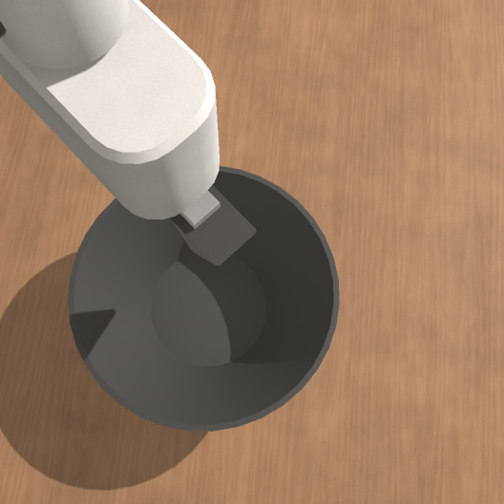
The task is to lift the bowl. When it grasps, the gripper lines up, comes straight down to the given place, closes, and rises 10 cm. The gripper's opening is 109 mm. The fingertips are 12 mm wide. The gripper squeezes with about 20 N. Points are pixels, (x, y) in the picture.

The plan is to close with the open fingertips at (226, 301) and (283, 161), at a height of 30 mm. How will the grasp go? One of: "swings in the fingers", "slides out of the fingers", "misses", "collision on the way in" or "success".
swings in the fingers
